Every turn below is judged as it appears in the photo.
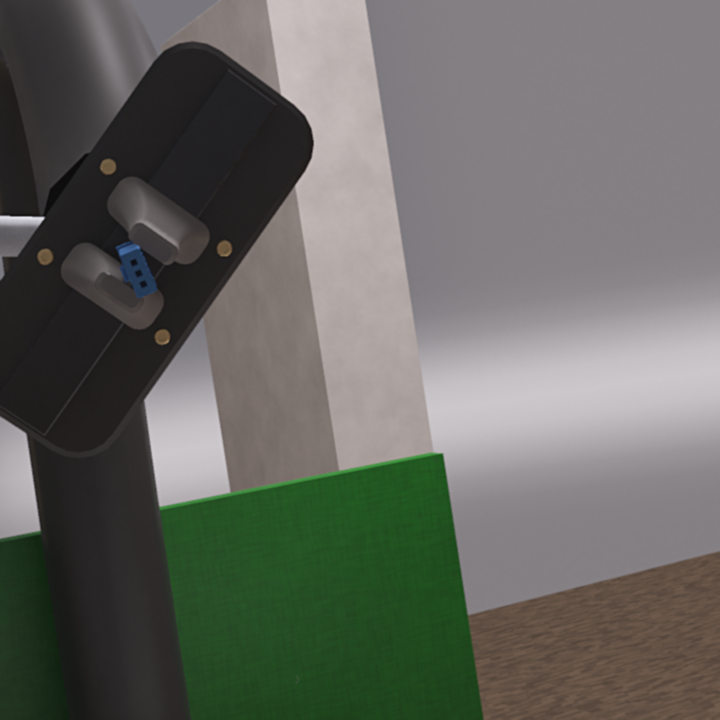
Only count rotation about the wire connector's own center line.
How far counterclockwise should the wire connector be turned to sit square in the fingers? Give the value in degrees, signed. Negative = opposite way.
+31.9
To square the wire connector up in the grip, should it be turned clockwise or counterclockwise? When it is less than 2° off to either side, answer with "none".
counterclockwise
